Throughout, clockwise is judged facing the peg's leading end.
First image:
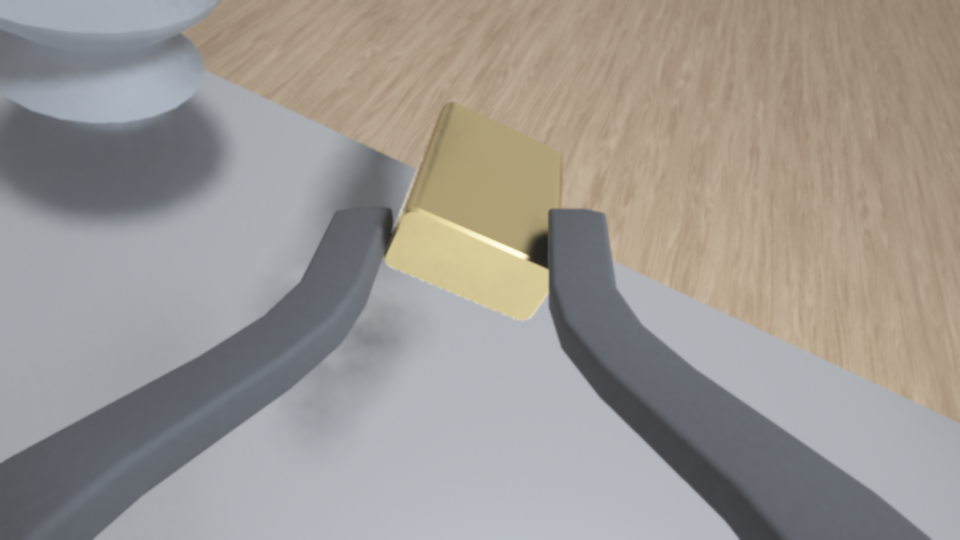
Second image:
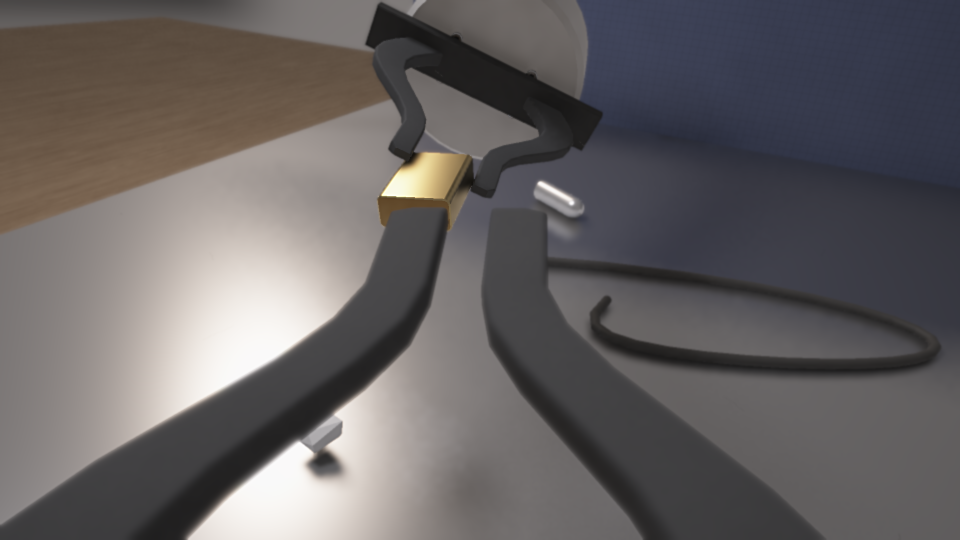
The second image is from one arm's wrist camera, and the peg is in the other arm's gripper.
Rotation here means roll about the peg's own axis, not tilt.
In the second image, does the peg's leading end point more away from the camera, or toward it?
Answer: toward

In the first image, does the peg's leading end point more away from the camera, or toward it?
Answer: away

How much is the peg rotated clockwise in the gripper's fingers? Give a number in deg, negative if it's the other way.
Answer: -26

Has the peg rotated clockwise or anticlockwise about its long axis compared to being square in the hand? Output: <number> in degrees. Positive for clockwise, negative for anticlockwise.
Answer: -26
